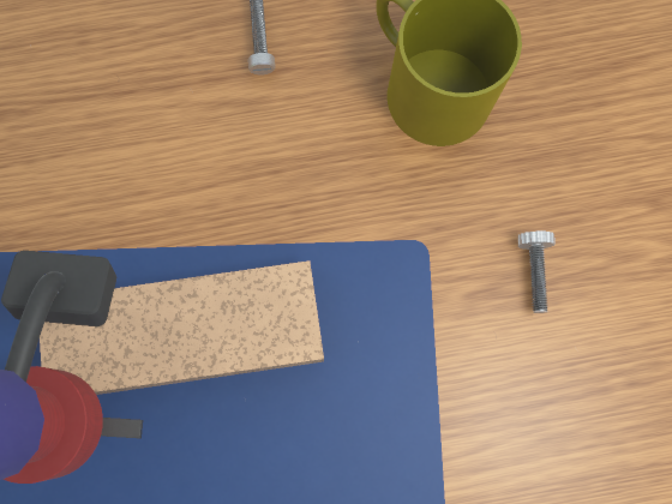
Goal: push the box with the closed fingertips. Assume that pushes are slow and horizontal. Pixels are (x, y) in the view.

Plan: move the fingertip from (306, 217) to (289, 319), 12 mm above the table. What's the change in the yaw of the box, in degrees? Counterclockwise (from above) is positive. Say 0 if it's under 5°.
-18

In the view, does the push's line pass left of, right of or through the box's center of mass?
Right of it

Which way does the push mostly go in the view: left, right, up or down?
down
